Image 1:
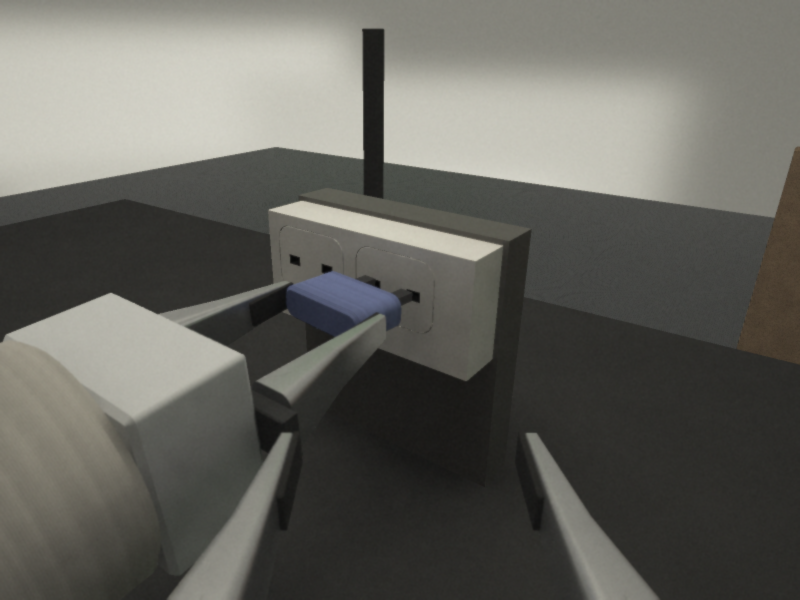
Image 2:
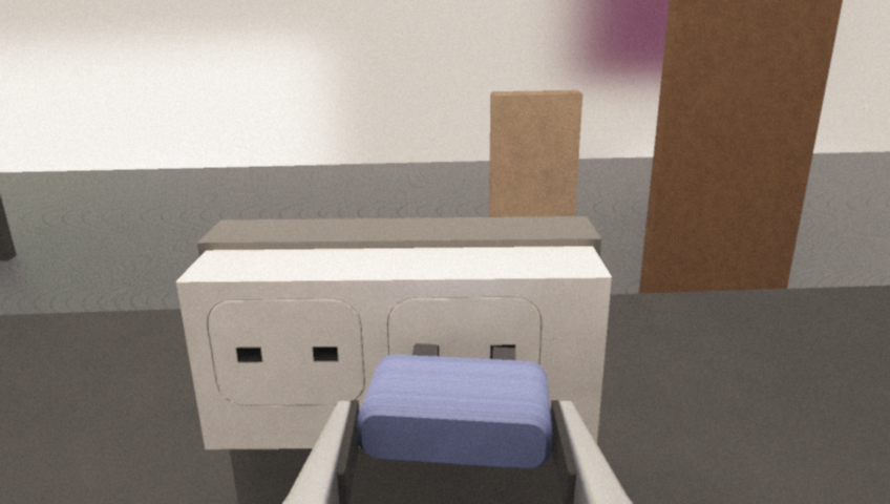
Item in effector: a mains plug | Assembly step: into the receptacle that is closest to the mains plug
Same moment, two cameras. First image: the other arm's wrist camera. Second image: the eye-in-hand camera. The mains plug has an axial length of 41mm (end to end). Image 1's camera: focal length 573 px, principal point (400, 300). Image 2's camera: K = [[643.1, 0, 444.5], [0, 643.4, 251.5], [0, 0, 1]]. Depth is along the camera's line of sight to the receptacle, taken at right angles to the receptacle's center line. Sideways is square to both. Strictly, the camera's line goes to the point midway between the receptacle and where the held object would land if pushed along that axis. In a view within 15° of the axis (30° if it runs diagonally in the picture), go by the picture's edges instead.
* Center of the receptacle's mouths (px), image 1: (393, 289)
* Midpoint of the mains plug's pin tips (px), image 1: (388, 287)
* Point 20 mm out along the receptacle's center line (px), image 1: (365, 304)
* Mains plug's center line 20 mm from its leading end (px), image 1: (356, 300)
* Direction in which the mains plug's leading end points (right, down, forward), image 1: [0.66, -0.29, 0.69]
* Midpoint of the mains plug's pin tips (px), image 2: (465, 351)
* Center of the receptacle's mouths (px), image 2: (464, 352)
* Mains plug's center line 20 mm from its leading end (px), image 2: (459, 390)
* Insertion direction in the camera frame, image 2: [0.00, -0.35, 0.94]
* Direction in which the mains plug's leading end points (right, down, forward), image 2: [0.10, -0.35, 0.93]
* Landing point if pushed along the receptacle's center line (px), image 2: (464, 345)
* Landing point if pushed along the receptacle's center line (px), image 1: (393, 284)
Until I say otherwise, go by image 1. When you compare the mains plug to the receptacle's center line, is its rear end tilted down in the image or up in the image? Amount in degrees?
3° up
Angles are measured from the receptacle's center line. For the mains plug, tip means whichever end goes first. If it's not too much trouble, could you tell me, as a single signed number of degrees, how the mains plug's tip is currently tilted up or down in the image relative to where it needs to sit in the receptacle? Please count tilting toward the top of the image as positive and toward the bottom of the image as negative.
-3°
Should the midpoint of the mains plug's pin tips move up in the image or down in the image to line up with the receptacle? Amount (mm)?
2 mm down
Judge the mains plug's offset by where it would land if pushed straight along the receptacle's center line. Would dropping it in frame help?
Yes
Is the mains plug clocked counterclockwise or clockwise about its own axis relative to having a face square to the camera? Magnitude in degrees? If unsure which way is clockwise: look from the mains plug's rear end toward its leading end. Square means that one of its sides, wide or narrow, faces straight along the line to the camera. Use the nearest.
33° clockwise
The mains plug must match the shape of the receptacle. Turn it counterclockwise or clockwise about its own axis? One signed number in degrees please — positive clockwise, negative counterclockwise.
-1
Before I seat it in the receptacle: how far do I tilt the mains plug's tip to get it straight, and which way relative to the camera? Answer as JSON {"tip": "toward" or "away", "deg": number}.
{"tip": "away", "deg": 4}
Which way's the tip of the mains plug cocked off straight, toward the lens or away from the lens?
Toward
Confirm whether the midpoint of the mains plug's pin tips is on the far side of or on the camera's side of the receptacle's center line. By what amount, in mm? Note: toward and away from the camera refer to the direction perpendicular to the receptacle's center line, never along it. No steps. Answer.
2 mm to the camera's side
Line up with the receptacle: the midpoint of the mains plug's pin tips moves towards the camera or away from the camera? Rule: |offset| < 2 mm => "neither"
neither
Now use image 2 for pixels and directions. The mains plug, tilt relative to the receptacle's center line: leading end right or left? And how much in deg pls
6° right
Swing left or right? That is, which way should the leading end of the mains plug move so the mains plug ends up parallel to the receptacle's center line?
Left
